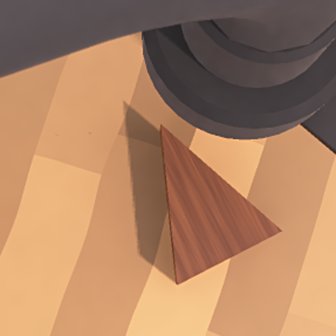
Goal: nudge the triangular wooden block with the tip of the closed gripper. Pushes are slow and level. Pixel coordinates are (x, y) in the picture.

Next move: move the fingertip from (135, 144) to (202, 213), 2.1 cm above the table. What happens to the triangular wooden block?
It slides, and turns clockwise by about 30° (seen from above).
